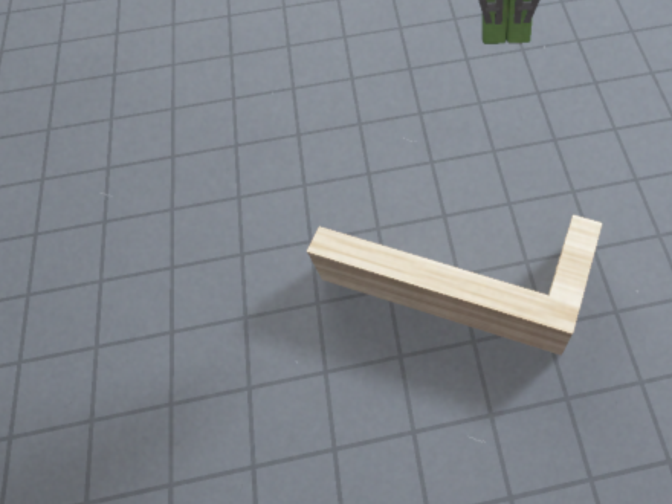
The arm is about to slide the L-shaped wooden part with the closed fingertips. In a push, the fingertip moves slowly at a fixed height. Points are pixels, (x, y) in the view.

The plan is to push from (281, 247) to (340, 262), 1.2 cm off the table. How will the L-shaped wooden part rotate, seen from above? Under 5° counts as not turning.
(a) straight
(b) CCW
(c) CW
a
